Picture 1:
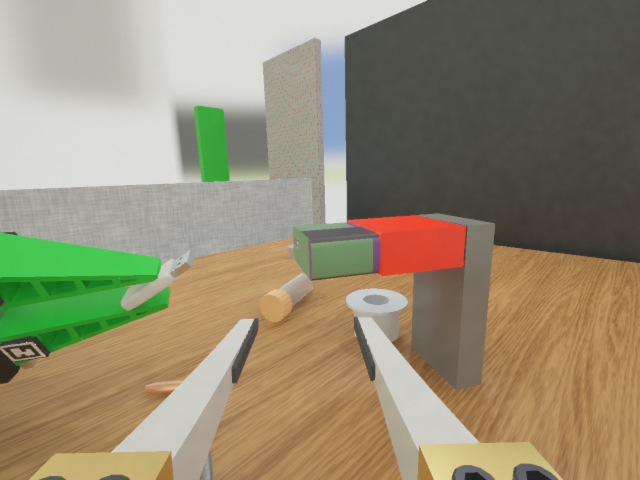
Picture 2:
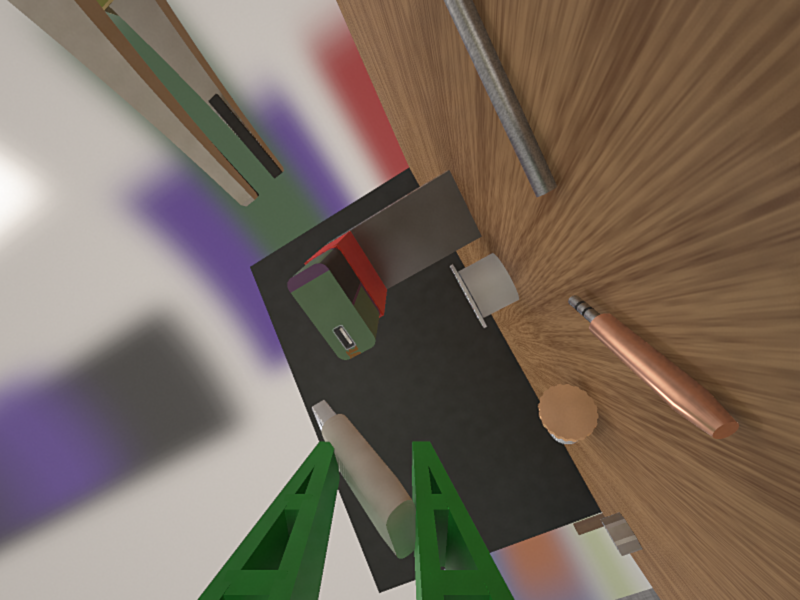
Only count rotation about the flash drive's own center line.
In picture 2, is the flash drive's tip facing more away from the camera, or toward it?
Away

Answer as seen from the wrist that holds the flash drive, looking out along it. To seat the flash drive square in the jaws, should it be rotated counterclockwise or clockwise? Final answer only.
Clockwise

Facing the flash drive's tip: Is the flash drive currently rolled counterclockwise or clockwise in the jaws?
Clockwise

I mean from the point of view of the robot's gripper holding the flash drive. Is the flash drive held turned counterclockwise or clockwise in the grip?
Counterclockwise
